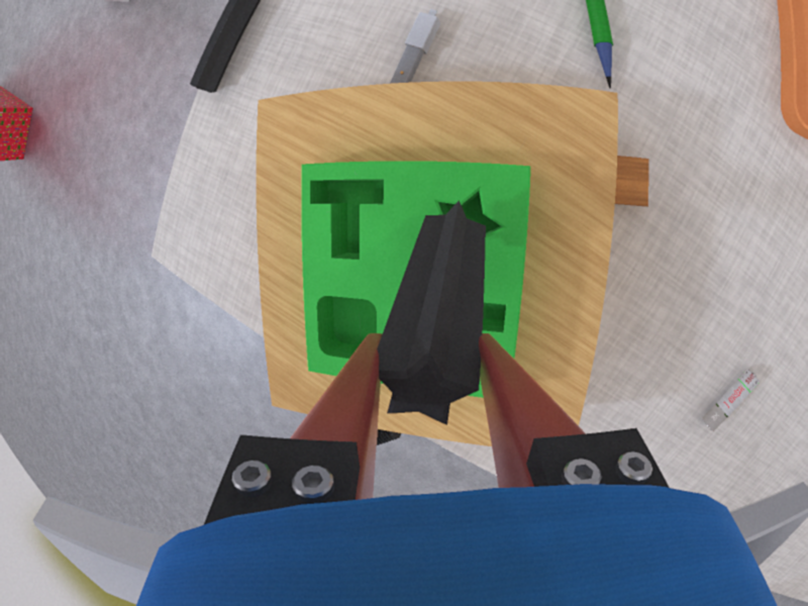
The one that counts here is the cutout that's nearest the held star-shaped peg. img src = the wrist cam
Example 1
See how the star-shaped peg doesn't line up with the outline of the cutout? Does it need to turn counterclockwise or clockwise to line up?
clockwise
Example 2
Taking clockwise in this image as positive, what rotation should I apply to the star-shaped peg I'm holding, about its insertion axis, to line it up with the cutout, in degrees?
+10°
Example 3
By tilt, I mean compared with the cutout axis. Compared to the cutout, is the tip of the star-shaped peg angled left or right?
Left.
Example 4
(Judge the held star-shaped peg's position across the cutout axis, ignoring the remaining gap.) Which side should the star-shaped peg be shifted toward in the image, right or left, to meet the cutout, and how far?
Right, 3.1 mm
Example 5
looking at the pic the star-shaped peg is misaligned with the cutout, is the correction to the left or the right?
to the right
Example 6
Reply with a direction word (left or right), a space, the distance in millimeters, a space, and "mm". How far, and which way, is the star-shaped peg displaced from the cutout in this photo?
left 3.1 mm
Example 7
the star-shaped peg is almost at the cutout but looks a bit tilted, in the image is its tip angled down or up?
its tip is angled up.
